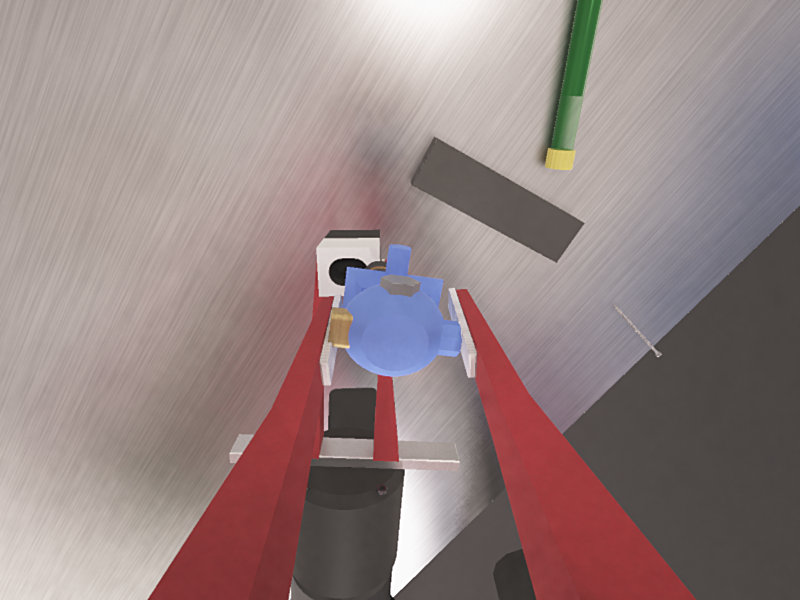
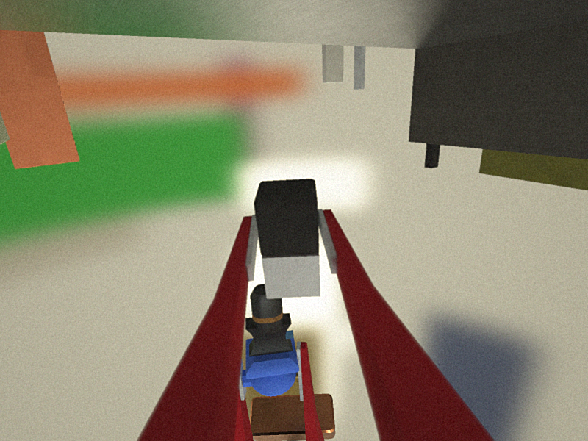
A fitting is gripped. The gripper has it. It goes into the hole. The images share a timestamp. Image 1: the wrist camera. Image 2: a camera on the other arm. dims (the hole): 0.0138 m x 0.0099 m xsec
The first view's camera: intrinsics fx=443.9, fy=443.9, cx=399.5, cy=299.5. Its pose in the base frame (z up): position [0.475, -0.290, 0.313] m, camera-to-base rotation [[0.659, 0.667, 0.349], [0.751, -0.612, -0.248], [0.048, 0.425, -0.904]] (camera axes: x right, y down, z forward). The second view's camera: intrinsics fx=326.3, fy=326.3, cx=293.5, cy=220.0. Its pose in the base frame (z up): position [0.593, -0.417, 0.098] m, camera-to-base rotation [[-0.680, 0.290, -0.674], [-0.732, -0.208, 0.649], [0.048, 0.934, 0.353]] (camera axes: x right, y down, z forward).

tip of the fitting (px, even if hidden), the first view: (383,273)
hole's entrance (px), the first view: (348,272)
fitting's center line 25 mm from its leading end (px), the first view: (387,293)
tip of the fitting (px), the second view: (265,288)
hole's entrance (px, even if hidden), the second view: (294,283)
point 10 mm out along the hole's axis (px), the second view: (295,301)
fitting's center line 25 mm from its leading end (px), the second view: (269,331)
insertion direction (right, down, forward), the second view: [-0.07, -0.88, -0.48]
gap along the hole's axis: 2 mm
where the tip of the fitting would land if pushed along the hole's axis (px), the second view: (264,284)
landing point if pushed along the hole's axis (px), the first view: (383,271)
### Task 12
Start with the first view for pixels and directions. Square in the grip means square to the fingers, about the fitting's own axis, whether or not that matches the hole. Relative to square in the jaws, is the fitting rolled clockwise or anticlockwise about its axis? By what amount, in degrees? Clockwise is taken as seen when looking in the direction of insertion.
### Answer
11° clockwise
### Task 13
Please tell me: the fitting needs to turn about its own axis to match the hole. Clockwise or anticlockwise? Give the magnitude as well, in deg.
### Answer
9° anticlockwise
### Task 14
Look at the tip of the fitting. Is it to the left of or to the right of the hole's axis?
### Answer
right
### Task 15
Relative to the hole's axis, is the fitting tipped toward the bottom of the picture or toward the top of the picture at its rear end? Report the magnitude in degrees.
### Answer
0°
